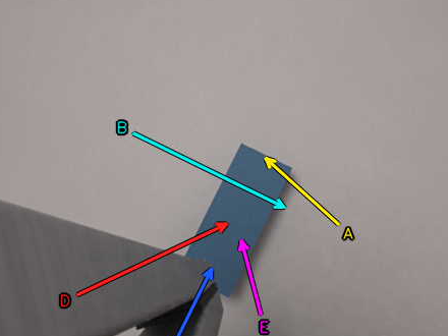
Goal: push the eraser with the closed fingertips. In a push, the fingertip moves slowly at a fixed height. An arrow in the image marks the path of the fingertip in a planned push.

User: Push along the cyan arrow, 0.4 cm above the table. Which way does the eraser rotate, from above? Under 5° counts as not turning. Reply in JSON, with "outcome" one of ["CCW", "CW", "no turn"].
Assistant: {"outcome": "CW"}
